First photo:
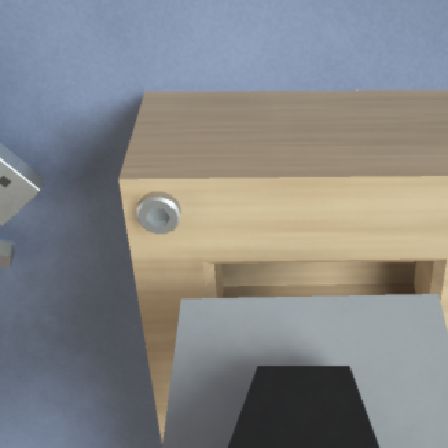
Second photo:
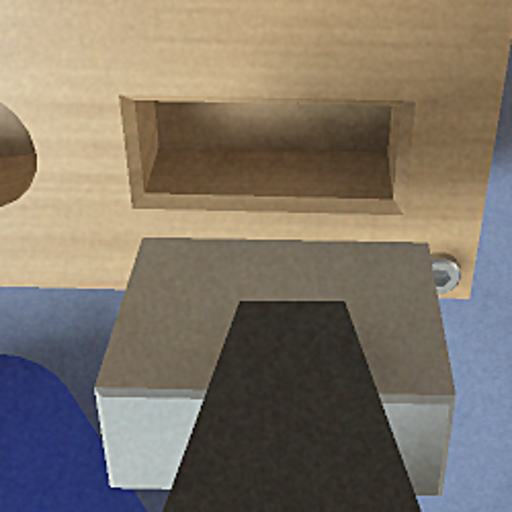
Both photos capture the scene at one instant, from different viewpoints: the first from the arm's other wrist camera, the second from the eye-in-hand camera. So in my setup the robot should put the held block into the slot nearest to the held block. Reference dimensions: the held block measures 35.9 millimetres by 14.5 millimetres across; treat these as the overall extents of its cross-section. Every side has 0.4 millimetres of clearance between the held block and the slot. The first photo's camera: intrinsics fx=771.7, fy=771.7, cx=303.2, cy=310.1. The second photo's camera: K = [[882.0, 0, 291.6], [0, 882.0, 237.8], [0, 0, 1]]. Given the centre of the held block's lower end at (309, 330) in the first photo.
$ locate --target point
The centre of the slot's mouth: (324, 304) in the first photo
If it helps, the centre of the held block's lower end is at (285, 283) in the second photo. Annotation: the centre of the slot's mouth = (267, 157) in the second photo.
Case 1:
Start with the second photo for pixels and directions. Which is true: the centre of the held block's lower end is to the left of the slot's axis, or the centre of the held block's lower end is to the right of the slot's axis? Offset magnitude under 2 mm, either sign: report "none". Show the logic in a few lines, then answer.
Leading end at (285, 283), slot at (267, 157)
Gap along the axis ≈ 17.1 mm
Pushed straight in, it lands at (289, 210)
Its miss has a component of 26.9 px to the right
Scale that way ≈ 6.97 px/mm
Offset = 26.9 / 6.97 = 3.9 mm
Answer: right
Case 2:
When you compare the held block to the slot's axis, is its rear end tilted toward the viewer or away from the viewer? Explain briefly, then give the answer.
If it were straight, the held block would be seen about 39° from end-on
It's seen about 36° from end-on
Its rear end leans 39 - 36 = 3° toward the viewer, so its leading end points away from the viewer
Answer: toward
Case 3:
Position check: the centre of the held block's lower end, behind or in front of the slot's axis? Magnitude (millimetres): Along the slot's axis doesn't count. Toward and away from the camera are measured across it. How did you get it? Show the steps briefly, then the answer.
The second photo: leading end at (285, 283), slot at (267, 157)
The first photo: leading end at (309, 330), slot at (324, 304)
Let g be the gap along the axis, d the offset away from the second photo's camera, and s the offset to the right in the second photo
s ≈ 3.9 mm
In the second photo it looks 16.1 mm out along the axis: 0.51 g + 0.86 d - 0.03 s = 16.1
In the first photo it looks 3.7 mm out along the axis: 0.63 g - 0.77 d - 0.13 s = 3.7
Solving: g = 17.2 mm, d = 8.6 mm
Answer: behind, 8.6 mm
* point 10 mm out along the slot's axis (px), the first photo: (327, 343)
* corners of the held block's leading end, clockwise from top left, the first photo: (186, 299), (432, 294), (422, 359), (195, 364)
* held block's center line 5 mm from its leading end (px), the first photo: (311, 355)
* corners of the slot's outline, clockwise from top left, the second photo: (132, 105), (402, 111), (393, 205), (142, 199)
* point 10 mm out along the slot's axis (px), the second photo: (263, 196)
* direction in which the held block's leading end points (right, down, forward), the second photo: [0.03, -0.54, 0.84]
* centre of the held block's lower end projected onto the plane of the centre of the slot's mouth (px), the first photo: (305, 262)
